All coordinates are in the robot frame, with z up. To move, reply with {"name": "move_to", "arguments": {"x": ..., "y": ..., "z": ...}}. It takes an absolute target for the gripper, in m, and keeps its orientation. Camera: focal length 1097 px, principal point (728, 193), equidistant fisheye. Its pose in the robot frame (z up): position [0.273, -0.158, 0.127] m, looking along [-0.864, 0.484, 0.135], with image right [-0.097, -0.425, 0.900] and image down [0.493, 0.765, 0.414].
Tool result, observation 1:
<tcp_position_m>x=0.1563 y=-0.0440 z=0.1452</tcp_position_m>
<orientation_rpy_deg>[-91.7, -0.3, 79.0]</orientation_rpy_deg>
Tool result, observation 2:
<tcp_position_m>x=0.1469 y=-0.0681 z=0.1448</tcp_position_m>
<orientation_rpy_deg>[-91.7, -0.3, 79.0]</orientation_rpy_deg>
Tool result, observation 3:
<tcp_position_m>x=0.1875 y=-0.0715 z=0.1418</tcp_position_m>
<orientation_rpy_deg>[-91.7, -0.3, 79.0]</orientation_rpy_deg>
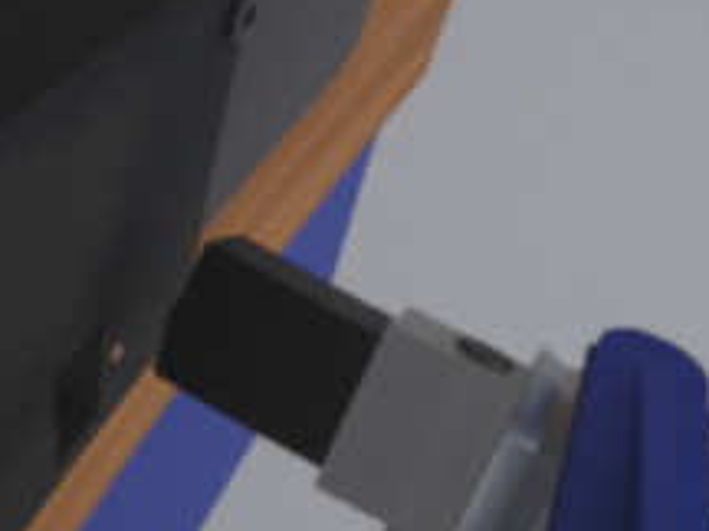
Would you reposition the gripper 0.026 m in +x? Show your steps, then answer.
Now at x=0.1875 y=-0.0715 z=0.1418
Move by x=0.0260 y=0.0000 z=0.0000
x: 0.1875 + 0.0260 = 0.2135
y: -0.0715 + 0.0000 = -0.0715
z: 0.1418 + 0.0000 = 0.1418
Answer: {"name": "move_to", "arguments": {"x": 0.2135, "y": -0.0715, "z": 0.1418}}
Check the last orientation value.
[-91.7, -0.3, 79.0]
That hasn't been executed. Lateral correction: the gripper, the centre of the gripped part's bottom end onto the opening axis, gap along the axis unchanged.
{"name": "move_to", "arguments": {"x": 0.1972, "y": -0.0600, "z": 0.1418}}
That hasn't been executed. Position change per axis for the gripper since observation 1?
x=0.0312 y=-0.0275 z=-0.0034
